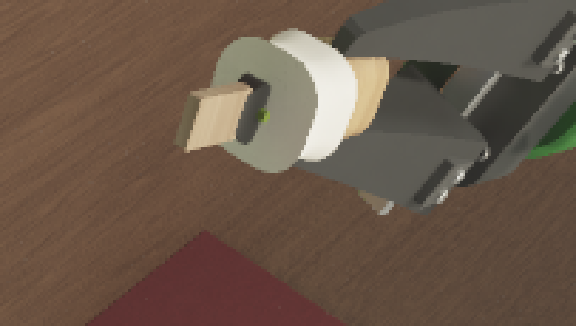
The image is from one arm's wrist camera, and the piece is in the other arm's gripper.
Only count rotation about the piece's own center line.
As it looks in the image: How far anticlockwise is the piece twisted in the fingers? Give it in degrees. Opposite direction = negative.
16.3
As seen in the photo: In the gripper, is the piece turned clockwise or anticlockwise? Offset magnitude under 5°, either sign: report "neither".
Anticlockwise
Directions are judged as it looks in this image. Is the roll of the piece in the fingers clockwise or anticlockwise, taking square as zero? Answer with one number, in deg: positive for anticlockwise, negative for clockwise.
16.3
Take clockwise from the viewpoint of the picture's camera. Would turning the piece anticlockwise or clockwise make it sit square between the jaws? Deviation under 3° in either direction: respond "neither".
Clockwise
